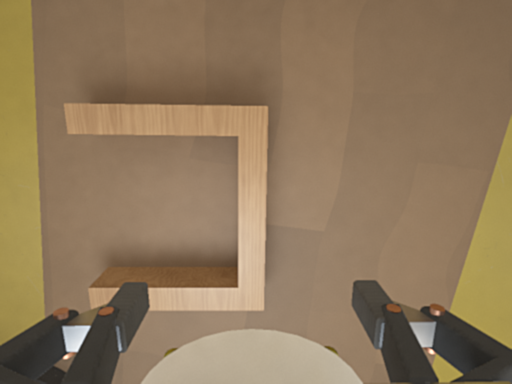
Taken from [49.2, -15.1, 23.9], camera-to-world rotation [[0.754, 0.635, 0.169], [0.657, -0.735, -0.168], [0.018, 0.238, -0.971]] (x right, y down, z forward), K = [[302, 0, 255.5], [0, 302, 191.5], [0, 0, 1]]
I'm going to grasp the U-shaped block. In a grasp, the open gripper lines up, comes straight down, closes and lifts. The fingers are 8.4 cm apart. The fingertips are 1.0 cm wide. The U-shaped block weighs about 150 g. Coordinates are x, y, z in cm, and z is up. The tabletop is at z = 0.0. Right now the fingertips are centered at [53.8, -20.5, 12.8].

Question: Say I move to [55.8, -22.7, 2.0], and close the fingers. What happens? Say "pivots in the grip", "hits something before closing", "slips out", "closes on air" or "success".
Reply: success

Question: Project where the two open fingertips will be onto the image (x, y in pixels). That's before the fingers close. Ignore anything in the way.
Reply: [197, 250] and [304, 250]

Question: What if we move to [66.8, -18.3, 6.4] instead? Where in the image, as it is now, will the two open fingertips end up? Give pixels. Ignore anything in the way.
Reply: [354, 330] and [477, 329]

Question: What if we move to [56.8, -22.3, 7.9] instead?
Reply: [198, 297] and [338, 296]
